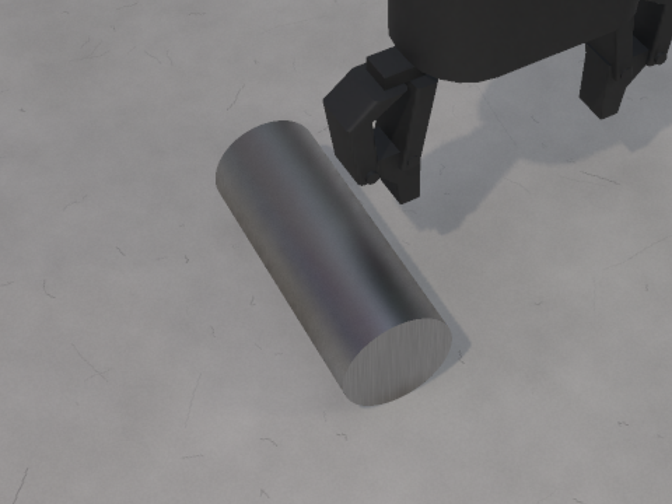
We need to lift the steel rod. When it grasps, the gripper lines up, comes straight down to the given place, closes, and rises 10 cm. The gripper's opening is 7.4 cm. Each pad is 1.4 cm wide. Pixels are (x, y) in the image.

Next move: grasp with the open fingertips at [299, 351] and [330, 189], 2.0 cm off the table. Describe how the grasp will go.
A finger hits the steel rod on the way in.
